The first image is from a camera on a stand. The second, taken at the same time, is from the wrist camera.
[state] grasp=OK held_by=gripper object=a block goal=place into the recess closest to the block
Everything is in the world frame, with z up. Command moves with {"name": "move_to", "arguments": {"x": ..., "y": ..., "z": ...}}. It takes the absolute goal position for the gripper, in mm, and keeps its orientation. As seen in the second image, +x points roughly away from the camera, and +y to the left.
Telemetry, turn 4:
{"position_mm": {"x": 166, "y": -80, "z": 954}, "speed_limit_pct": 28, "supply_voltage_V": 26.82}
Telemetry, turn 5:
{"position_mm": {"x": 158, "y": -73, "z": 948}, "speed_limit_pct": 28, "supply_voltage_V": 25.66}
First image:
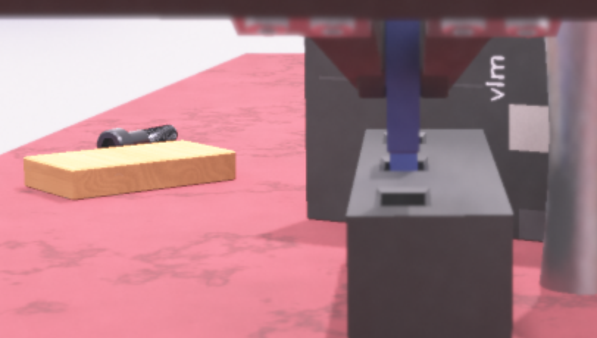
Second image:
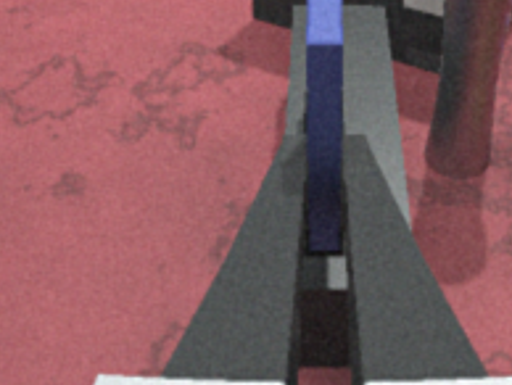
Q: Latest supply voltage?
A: 25.66 V

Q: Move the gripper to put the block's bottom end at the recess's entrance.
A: {"name": "move_to", "arguments": {"x": 169, "y": -73, "z": 936}}

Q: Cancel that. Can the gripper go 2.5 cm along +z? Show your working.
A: Now at {"x": 158, "y": -73, "z": 948}
Move by {"x": 0, "y": 0, "z": 25}
x: 158 + 0 = 158
y: -73 + 0 = -73
z: 948 + 25 = 973
Answer: {"name": "move_to", "arguments": {"x": 158, "y": -73, "z": 973}}

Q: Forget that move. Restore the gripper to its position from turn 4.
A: {"name": "move_to", "arguments": {"x": 166, "y": -80, "z": 954}}
